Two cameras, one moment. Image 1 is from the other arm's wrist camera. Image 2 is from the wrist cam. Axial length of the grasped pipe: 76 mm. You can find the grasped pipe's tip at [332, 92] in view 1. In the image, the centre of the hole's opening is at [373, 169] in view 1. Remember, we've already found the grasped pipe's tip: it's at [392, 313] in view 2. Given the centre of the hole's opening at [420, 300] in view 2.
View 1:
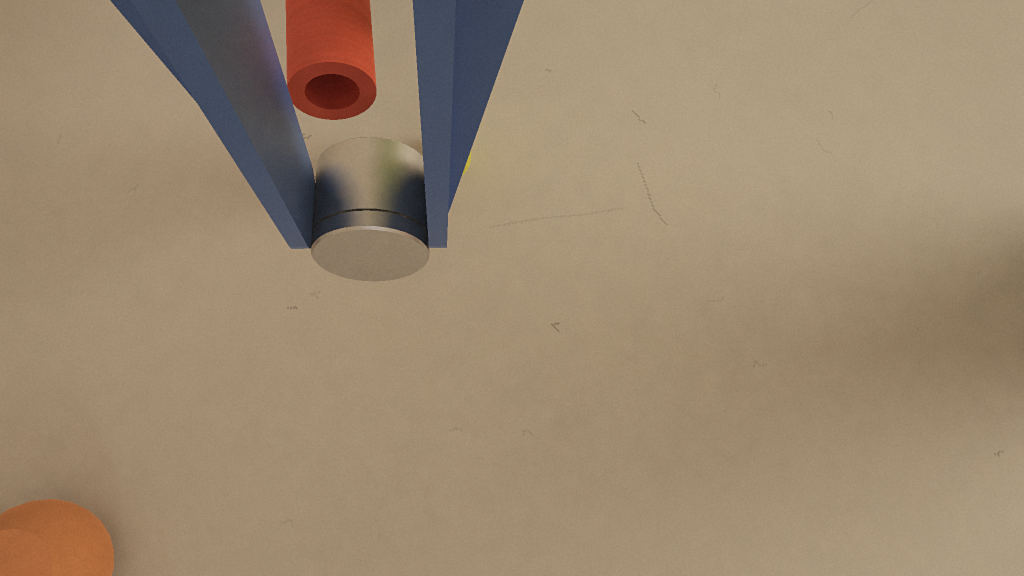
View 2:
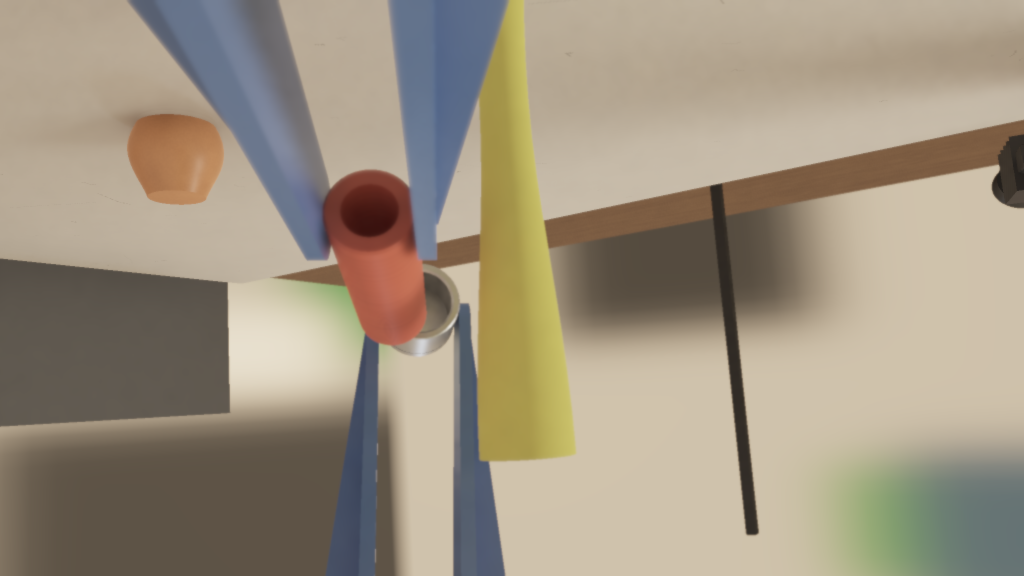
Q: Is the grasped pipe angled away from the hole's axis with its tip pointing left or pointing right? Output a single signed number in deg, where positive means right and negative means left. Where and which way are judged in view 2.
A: 5
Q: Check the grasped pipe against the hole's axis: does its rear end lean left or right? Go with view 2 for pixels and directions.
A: left
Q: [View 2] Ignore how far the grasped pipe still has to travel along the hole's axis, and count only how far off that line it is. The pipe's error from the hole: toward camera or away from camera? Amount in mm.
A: Toward camera, 10 mm.
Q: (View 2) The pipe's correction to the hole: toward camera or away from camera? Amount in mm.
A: Away from camera, 10 mm.
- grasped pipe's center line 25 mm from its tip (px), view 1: [328, 13]
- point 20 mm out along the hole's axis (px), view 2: [423, 280]
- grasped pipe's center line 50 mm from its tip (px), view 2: [379, 253]
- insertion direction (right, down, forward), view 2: [-0.14, 0.32, 0.94]
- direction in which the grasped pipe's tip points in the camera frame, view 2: [-0.06, 0.32, 0.94]
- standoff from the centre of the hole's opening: 16 mm
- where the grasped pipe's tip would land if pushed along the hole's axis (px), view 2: [391, 326]
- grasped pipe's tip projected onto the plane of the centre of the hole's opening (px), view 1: [329, 146]
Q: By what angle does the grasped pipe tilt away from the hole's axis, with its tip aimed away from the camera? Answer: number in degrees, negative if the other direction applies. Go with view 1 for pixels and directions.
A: -1
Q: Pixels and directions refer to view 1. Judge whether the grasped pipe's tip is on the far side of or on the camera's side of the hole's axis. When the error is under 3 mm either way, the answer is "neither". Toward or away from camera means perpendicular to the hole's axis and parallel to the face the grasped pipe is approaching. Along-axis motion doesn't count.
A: camera's side
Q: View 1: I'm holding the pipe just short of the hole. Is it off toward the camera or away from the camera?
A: It's off toward the camera.
